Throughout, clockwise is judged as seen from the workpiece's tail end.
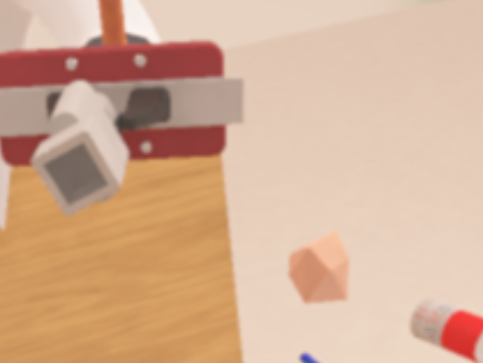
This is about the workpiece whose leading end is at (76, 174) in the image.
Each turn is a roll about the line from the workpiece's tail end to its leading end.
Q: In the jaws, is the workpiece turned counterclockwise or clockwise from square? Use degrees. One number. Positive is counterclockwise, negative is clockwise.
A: -26
